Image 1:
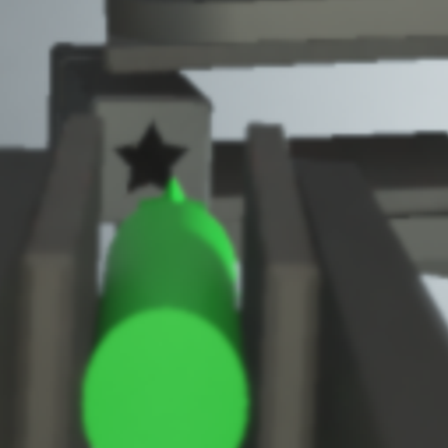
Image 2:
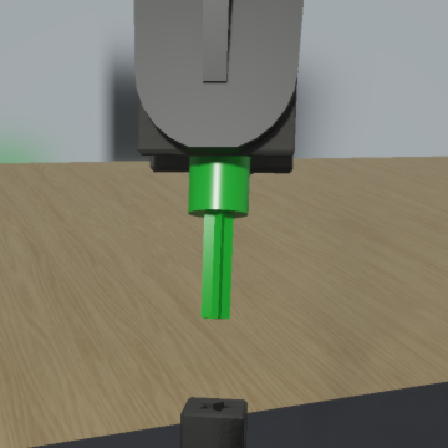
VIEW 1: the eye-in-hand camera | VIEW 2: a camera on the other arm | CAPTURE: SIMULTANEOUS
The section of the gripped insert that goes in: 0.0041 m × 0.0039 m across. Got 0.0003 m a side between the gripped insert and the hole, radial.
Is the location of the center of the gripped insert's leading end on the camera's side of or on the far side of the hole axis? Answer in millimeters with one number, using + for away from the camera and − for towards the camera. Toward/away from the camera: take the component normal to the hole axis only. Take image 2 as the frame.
1

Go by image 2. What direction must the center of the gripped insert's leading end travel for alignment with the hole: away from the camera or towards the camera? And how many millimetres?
towards, 1 mm

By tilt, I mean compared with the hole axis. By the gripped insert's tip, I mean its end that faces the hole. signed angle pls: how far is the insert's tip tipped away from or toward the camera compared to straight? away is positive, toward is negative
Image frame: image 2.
-11°

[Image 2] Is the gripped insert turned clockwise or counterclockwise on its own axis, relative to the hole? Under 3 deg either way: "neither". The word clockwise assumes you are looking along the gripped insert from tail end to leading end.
neither
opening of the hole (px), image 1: (150, 161)
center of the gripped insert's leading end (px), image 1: (171, 211)
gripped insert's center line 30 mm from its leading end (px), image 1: (166, 367)
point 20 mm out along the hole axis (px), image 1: (209, 236)
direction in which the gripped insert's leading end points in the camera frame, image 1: [0.03, -0.01, 1.00]
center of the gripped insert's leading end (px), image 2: (214, 318)
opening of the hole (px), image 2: (215, 405)
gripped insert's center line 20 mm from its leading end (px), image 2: (219, 173)
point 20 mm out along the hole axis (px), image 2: (218, 262)
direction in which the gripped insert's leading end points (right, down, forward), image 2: [-0.04, 1.00, 0.02]
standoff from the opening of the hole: 12 mm
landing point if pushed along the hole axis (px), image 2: (212, 404)
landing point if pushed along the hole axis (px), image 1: (139, 168)

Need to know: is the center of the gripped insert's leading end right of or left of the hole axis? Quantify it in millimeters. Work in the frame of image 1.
left, 1 mm

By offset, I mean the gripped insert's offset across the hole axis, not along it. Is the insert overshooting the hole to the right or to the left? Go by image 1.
left
